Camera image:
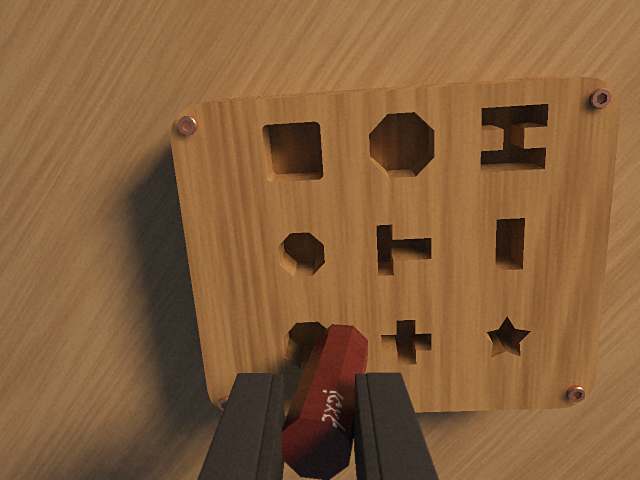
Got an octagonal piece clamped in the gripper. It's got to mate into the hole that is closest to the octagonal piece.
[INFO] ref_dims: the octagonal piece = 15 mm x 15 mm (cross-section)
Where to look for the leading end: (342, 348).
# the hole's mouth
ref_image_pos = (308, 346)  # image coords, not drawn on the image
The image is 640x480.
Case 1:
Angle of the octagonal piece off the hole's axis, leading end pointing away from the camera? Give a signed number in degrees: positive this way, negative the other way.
0
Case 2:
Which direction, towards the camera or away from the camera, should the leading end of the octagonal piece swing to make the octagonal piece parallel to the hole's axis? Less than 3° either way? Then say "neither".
neither
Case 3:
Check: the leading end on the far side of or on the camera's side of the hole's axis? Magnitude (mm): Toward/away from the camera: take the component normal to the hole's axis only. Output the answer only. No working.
Camera's side, 1.8 mm
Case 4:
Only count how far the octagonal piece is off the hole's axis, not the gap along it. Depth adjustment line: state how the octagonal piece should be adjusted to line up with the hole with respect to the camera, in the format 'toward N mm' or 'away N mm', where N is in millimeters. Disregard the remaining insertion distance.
away 1.8 mm
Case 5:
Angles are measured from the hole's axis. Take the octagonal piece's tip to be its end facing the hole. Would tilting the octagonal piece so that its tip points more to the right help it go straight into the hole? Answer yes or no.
no
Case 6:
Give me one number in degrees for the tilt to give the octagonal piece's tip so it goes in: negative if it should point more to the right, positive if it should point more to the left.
+7°
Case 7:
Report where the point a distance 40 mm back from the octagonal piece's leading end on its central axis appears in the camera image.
(319, 431)
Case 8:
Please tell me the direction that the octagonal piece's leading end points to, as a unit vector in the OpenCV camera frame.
[0.17, -0.28, 0.94]
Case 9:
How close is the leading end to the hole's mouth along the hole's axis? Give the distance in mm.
2.5 mm
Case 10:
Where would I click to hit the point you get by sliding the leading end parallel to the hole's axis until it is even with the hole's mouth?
(342, 343)
